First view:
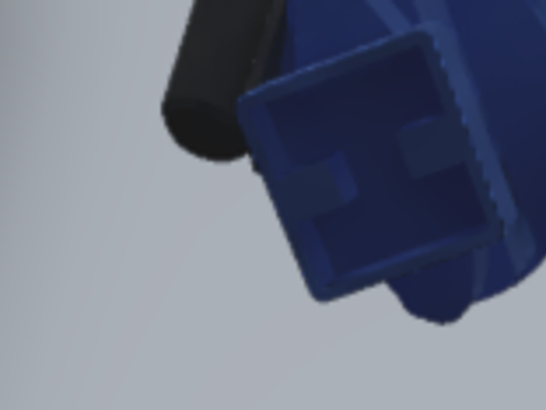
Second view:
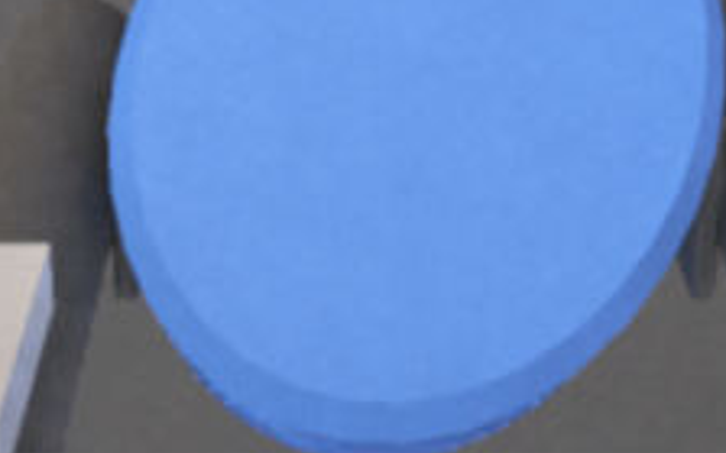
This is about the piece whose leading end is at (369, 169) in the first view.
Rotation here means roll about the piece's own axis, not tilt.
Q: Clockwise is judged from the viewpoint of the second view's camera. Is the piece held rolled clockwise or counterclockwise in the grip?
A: Clockwise
